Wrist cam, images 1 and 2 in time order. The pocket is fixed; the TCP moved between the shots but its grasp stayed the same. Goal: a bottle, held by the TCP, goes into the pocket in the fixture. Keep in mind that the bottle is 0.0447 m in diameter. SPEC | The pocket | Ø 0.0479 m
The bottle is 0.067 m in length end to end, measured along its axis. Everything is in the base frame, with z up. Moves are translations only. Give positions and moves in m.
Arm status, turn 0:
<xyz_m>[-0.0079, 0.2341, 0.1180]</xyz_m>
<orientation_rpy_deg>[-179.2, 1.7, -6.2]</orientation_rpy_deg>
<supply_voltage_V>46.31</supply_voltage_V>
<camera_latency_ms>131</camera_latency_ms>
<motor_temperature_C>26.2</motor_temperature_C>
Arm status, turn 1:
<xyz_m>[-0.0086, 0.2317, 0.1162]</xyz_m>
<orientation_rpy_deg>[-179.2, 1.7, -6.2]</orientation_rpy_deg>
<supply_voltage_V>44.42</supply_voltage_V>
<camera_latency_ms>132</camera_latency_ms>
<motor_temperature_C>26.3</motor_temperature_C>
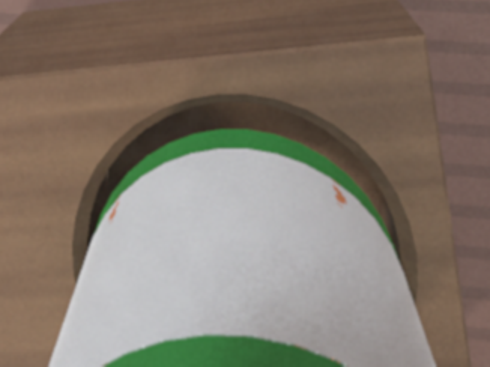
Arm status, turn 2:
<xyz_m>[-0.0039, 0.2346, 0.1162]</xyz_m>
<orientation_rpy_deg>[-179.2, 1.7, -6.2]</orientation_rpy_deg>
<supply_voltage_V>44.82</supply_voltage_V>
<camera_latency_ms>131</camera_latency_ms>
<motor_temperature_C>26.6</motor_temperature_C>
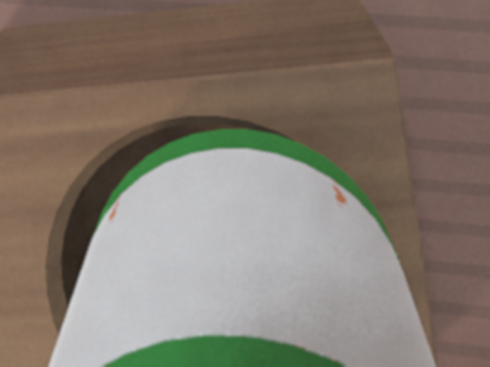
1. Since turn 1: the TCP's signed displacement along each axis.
[0.0047, 0.0029, 0.0000]
